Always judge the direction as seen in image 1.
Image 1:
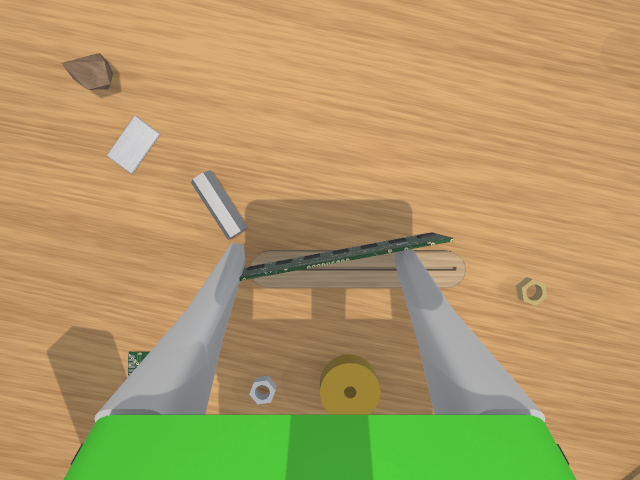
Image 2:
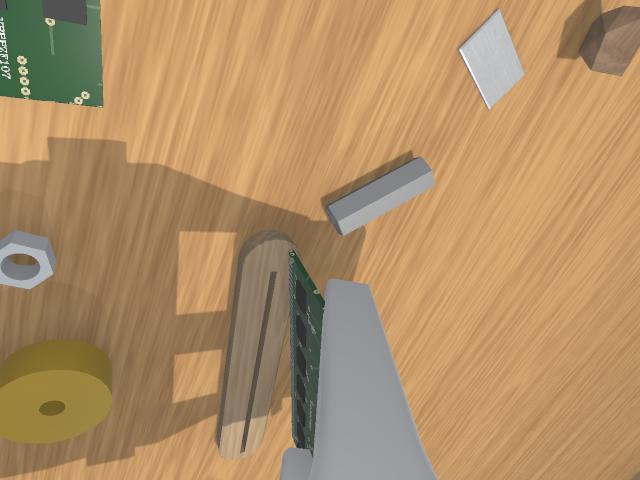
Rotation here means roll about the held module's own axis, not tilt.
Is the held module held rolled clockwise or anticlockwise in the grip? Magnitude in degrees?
11 degrees anticlockwise

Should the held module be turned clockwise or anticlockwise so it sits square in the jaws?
Clockwise

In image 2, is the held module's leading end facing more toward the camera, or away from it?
Away
